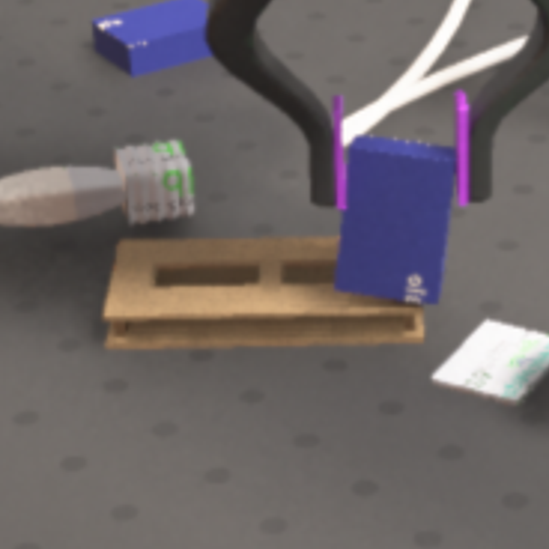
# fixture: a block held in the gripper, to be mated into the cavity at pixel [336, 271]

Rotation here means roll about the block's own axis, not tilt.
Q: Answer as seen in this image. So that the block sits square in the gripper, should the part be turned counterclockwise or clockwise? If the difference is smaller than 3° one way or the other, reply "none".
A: counterclockwise
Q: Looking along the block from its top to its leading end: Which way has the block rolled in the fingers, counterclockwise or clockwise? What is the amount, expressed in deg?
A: clockwise, 8°
